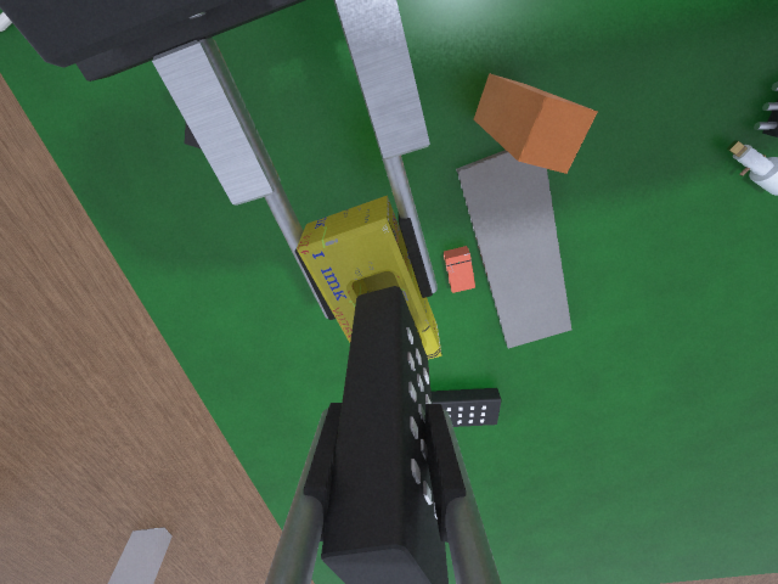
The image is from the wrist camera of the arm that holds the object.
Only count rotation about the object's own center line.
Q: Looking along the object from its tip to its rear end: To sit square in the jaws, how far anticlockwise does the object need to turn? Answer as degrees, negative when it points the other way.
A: 19.2
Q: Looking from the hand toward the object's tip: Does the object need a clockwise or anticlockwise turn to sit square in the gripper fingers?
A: clockwise
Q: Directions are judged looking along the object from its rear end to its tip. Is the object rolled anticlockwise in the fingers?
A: yes
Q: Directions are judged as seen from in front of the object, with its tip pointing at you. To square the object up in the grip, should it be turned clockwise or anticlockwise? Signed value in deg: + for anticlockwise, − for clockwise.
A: 19.2
